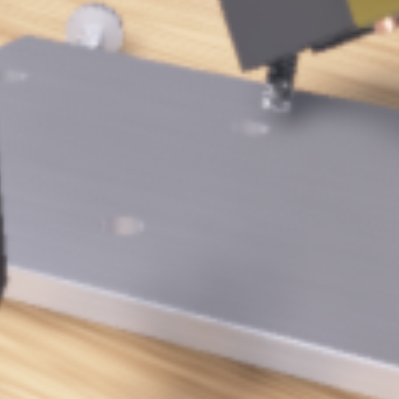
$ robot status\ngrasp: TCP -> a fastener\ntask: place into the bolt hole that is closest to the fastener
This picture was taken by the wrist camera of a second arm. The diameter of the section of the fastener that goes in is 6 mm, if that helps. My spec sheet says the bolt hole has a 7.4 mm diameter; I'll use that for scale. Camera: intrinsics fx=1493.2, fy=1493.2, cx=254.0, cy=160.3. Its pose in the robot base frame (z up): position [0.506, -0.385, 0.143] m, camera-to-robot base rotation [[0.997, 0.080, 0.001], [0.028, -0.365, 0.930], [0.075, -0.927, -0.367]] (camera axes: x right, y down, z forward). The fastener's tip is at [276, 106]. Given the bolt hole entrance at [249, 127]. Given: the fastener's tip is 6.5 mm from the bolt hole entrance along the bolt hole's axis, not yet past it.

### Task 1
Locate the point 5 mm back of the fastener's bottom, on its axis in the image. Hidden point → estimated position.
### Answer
[279, 80]
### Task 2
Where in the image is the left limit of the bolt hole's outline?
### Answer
[230, 126]
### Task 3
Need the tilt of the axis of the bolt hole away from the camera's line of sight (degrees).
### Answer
70
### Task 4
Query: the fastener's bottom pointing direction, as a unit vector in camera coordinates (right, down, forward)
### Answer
[-0.14, 0.94, 0.30]
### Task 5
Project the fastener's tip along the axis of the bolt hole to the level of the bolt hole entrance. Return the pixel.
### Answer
[273, 137]
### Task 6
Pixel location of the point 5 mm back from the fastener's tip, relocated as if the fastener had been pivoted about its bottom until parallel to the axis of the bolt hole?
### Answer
[278, 81]
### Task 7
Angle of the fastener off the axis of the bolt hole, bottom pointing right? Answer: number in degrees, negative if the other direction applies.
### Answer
-4
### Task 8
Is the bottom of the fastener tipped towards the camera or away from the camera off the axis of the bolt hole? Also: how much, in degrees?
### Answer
Hard to tell from this view: somewhere between 18 deg towards and 11 deg away. I'd look again from closer, or from another side.
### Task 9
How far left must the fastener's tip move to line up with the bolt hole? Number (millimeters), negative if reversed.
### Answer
+4.8
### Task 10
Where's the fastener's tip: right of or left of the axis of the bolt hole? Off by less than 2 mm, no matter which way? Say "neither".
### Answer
right
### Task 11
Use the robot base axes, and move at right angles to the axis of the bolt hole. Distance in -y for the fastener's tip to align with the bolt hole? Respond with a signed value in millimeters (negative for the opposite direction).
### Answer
-4.5
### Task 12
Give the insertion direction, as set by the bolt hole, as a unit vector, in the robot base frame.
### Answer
[0.00, 0.00, -1.00]
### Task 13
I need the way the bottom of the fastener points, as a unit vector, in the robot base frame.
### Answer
[-0.07, -0.06, -1.00]
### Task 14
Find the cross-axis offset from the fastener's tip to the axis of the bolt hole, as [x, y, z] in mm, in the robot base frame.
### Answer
[-4.8, 4.5, 0.0]
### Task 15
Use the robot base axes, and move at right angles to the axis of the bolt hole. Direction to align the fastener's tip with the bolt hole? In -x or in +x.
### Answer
-x
